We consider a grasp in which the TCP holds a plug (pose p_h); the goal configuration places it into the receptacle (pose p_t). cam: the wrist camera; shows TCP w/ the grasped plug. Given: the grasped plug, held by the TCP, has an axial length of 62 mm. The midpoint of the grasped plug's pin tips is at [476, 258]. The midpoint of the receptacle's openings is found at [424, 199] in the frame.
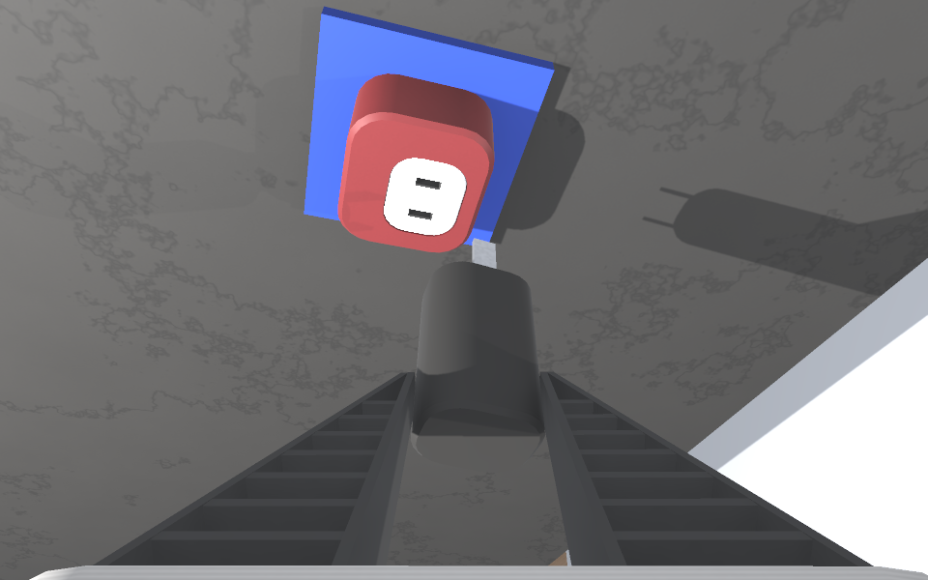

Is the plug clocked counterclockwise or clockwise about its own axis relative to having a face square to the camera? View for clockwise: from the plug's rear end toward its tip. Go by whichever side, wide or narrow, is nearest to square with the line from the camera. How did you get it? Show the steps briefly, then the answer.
Across its tip, its midline runs from [465, 255] to [486, 261]
Square to the camera, that would run from [465, 258] to [487, 258]
So it's rolled about 20° clockwise
Answer: clockwise
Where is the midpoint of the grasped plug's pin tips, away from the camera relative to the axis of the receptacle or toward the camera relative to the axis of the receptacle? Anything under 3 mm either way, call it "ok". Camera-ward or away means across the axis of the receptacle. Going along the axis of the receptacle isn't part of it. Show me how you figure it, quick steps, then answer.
Tip at [476, 258], receptacle at [424, 199]
Gap along the axis ≈ 26.9 mm
Pushed straight in, it lands at [475, 199]
Its miss has a component of 2.0 px toward the camera
Scale that way ≈ 2.5 px/mm
Offset = 2.0 / 2.5 = 0.8 mm
Answer: ok
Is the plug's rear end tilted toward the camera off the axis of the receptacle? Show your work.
Tip at [476, 258]
50 mm back along its center line: [477, 399]
If it were straight, that would be at [478, 408]
The difference has a component of 8.8 px toward the camera
At about 2.42 px/mm, that's 8.8 / 2.42 = 3.6 mm
Its rear end leans asin(3.6 / 50) = 4° that way, so its tip points away from the camera
Answer: yes
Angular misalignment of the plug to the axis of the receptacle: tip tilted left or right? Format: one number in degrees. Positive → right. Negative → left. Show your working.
Tip at [476, 258]
50 mm back along its center line: [477, 399]
If it were straight, that would be at [478, 408]
The difference has a component of 2.0 px left
At about 4.34 px/mm, that's 2.0 / 4.34 = 0.5 mm
Its rear end leans asin(0.5 / 50) = 1° that way, so its tip points right
Answer: 1
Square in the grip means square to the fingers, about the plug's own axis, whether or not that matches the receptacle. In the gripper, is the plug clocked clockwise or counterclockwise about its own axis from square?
clockwise
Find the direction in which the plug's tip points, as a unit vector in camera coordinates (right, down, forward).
[0.01, -0.68, 0.74]
